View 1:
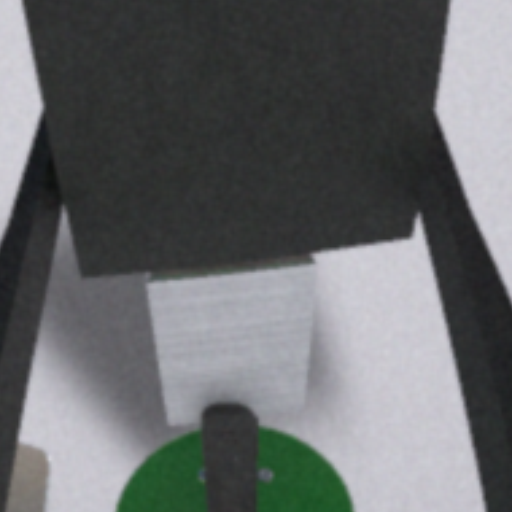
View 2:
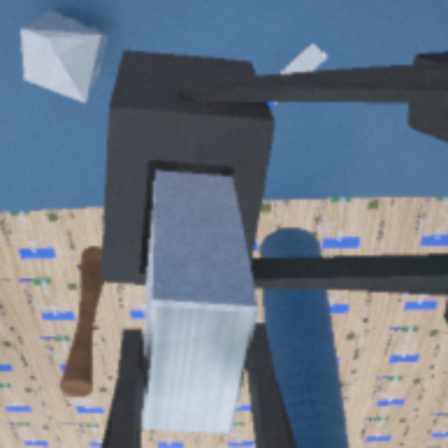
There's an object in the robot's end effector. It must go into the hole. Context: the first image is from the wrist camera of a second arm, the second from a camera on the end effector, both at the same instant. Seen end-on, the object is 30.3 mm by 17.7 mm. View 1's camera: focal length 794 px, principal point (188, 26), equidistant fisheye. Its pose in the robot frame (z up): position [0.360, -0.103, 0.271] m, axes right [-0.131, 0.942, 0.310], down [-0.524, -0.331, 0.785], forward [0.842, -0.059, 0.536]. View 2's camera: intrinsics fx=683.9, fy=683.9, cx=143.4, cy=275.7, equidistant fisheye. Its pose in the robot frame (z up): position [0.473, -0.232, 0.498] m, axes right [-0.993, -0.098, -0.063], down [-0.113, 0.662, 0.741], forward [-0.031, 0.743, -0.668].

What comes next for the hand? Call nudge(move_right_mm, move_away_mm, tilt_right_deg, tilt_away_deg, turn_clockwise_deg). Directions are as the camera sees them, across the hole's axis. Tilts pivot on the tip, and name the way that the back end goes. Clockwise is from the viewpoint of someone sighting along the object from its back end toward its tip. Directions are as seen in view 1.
nudge(6.2, 0.7, 0, 1, 0)
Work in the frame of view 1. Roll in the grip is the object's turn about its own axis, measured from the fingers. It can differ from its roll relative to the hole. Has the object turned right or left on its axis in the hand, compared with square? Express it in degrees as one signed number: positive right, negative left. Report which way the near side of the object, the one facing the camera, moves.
8
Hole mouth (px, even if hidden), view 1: (260, 173)
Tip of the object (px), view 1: (226, 235)
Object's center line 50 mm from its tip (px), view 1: (231, 381)
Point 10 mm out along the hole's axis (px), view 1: (260, 213)
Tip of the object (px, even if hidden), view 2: (187, 229)
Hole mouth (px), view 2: (184, 222)
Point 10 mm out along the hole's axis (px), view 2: (185, 241)
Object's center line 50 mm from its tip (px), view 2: (195, 364)
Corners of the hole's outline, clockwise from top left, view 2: (148, 159), (233, 166), (217, 279), (139, 273)
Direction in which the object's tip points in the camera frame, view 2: [0.03, -0.55, 0.84]
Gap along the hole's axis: 15 mm
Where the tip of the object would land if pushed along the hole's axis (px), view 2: (186, 201)
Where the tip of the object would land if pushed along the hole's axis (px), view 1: (224, 177)
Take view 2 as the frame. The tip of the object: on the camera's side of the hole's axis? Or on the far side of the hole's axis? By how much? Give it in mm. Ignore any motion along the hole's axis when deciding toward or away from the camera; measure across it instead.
Camera's side, 6 mm
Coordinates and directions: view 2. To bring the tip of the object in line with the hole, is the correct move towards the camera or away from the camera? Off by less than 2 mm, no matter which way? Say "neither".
Away
